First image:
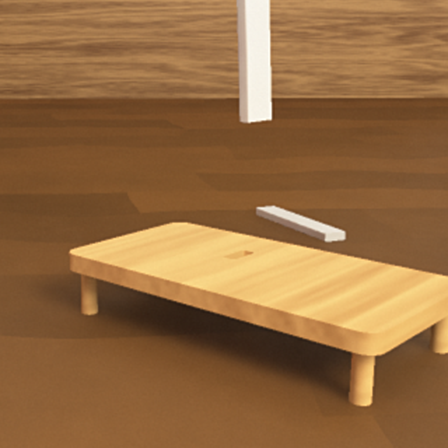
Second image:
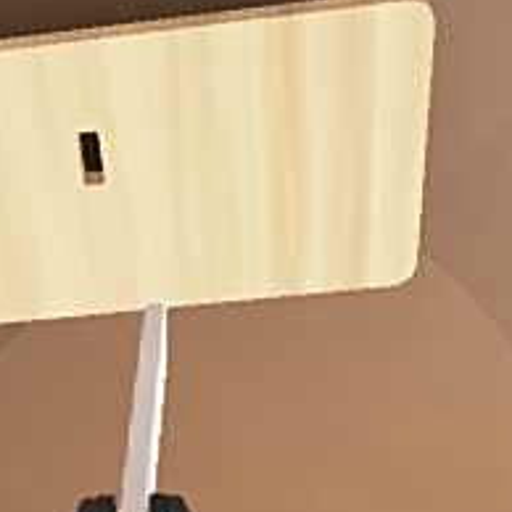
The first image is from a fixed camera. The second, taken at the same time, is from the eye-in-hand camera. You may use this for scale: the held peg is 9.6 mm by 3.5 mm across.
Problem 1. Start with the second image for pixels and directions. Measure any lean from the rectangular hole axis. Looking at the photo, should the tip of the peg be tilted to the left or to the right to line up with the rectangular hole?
To the left.
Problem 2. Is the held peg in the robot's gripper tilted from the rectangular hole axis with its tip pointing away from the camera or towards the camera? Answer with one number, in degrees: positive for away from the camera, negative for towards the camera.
-1
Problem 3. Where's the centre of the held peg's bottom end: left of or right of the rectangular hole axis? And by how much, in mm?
right, 12.2 mm
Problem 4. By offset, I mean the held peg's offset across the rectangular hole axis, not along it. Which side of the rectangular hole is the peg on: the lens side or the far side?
the far side
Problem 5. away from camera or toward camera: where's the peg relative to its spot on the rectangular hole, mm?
away from camera, 7.9 mm
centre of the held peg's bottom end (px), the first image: (255, 120)
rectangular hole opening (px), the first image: (238, 254)
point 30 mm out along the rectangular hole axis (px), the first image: (241, 153)
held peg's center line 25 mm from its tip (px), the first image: (253, 25)
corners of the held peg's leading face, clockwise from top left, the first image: (238, 122), (262, 118), (272, 119), (249, 122)
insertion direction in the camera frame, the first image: [0.00, 0.98, 0.20]
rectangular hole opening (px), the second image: (90, 159)
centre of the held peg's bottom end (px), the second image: (155, 329)
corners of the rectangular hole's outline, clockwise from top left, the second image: (74, 133), (98, 130), (106, 183), (83, 186)
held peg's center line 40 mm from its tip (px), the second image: (136, 507)
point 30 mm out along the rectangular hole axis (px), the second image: (82, 245)
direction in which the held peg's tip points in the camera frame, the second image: [0.09, -0.70, 0.71]
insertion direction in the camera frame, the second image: [0.02, -0.69, 0.72]
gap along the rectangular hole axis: 41.3 mm
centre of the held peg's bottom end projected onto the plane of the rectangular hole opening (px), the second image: (155, 200)
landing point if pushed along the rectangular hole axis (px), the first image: (250, 268)
